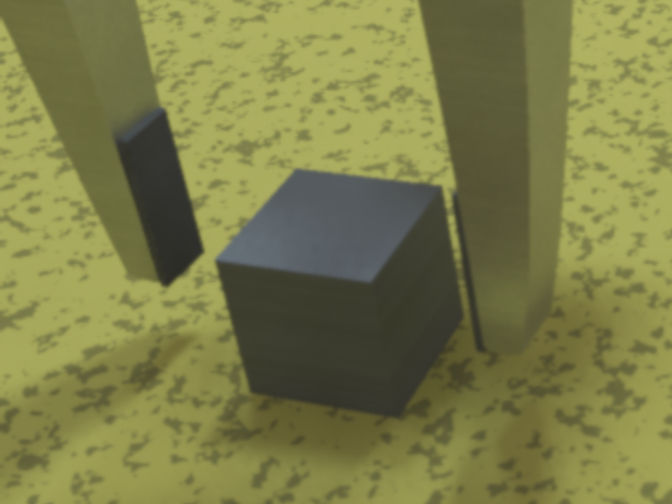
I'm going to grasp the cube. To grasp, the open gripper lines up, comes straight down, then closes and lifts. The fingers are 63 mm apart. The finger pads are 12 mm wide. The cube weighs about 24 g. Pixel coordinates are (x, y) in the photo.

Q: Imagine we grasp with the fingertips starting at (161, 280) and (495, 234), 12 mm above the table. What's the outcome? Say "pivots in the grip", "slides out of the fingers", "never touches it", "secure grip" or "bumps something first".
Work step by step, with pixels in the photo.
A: Way in: clear.
The fingers overlap it by 18 mm from their tips.
They meet a corner or a slope.
That's too steep for friction to hold.
Answer: slides out of the fingers
